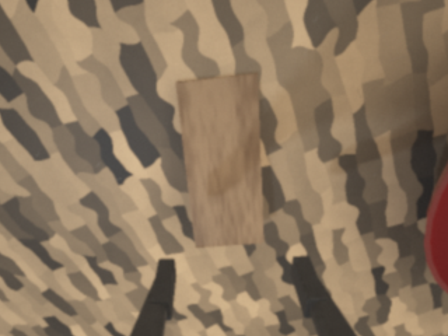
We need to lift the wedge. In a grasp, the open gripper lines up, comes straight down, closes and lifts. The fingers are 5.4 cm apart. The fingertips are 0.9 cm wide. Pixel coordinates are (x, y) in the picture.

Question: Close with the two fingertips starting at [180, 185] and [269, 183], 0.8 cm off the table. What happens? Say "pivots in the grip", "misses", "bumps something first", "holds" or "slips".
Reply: holds
